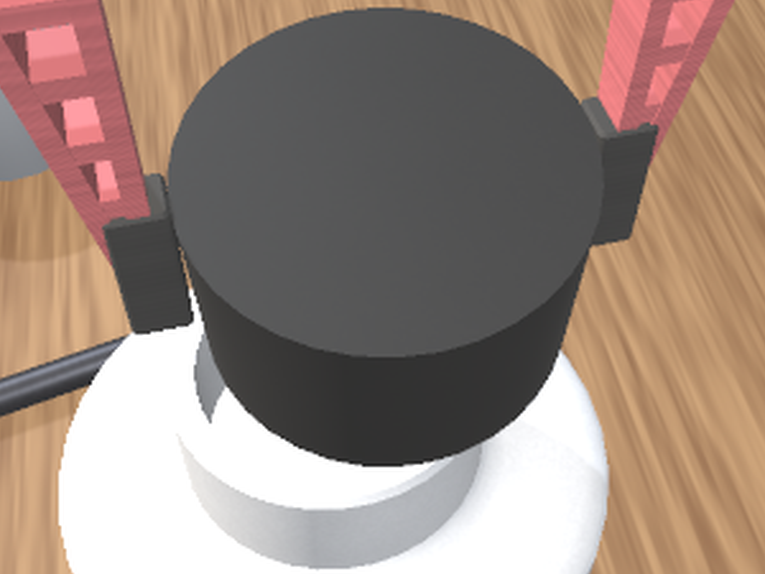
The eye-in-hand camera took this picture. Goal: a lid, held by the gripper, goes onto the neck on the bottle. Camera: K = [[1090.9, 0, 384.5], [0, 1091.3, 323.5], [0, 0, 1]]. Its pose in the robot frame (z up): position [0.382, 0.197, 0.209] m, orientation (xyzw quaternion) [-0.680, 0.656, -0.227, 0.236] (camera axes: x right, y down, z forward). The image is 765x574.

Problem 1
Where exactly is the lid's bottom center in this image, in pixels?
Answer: (385, 300)

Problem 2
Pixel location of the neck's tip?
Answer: (328, 361)

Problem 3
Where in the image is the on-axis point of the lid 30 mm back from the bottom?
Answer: (385, 172)

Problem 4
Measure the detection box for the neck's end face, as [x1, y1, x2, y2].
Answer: [170, 245, 484, 498]

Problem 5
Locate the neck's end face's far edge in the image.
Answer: (326, 245)

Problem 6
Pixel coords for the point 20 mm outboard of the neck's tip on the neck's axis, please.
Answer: (322, 272)

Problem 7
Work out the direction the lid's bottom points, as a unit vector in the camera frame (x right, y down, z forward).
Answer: [0.00, 0.50, 0.87]

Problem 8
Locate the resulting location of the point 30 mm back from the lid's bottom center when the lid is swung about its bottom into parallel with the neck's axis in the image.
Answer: (385, 145)

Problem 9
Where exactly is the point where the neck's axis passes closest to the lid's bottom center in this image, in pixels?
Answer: (325, 324)

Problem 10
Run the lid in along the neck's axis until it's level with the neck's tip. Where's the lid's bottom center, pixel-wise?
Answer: (385, 337)

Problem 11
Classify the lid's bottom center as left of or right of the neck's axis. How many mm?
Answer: Right, 8.7 mm

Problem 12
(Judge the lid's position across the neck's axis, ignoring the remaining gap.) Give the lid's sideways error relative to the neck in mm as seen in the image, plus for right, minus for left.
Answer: +8.7 mm

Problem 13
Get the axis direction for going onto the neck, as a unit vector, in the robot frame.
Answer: [0.00, 0.00, -1.00]

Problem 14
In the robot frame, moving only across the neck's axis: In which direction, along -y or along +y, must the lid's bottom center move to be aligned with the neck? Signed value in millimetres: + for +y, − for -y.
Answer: 8.3

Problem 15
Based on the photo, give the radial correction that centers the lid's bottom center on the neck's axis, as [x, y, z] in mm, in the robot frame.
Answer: [-4.8, 8.3, 0.0]

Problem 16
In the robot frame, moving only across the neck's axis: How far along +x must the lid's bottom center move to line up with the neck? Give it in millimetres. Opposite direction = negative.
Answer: -4.8

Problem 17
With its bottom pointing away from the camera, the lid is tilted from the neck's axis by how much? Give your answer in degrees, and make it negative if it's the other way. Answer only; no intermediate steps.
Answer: 9

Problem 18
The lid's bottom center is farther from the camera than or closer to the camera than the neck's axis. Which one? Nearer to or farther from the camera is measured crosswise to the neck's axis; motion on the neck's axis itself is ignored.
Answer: Farther

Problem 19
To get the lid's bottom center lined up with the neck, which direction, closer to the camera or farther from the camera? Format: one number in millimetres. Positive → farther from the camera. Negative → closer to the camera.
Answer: -4.1

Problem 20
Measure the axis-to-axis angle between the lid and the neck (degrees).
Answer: 9 degrees
